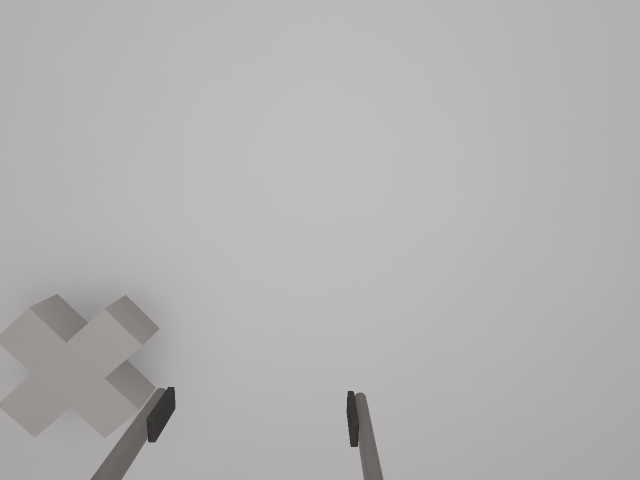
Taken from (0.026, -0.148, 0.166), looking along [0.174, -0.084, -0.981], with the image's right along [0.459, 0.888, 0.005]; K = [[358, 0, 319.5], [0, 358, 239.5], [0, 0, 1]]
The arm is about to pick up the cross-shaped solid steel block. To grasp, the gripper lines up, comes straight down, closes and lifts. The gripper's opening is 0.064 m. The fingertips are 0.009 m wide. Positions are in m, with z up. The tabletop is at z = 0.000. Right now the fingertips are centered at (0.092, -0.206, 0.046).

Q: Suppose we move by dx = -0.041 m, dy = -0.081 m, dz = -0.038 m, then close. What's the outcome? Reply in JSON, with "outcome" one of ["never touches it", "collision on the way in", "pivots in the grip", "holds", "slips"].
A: {"outcome": "holds"}

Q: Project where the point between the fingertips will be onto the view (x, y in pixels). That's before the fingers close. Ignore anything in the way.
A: (83, 350)

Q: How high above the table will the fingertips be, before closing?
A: 0.007 m
